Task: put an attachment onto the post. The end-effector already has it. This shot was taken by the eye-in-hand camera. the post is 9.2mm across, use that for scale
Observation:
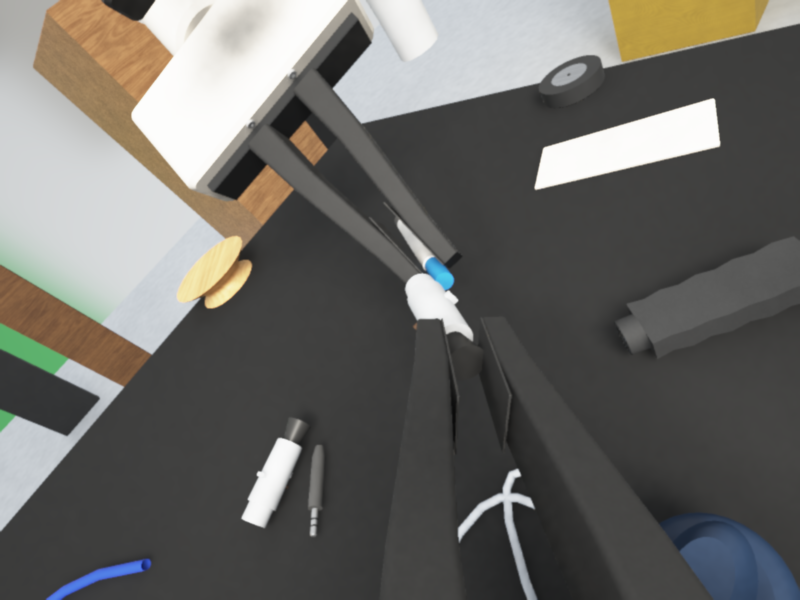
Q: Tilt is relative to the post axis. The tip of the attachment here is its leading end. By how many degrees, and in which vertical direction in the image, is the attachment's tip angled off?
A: 2° up

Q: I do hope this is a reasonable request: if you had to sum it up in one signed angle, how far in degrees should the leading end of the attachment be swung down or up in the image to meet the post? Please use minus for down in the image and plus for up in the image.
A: -2°

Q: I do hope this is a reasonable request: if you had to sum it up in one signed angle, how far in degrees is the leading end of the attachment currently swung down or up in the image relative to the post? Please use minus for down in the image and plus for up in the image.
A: +2°

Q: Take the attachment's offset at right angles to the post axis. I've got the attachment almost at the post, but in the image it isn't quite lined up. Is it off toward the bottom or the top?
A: bottom

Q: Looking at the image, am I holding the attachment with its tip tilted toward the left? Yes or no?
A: Yes

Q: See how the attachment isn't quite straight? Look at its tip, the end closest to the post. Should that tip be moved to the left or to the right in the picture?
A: Right

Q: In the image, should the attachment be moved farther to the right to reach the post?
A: Yes

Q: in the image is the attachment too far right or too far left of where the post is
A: too far left
